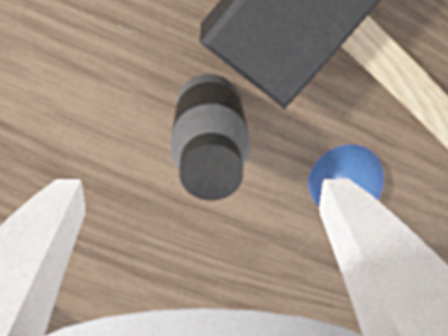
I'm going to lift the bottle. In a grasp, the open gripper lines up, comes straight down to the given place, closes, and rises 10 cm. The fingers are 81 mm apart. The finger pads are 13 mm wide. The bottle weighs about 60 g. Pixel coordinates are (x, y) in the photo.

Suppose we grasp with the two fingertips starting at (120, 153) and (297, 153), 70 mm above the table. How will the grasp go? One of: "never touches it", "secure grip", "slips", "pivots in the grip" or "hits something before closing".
secure grip
